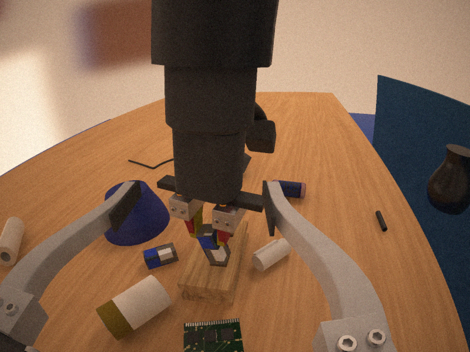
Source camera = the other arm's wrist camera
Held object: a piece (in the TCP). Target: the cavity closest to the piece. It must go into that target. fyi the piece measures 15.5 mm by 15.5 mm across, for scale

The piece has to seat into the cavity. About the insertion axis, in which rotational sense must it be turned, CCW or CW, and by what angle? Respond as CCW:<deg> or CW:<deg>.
CCW:8.6

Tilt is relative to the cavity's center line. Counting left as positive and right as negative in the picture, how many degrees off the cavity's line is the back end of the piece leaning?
12.5°

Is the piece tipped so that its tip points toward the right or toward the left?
Its tip points toward the right.
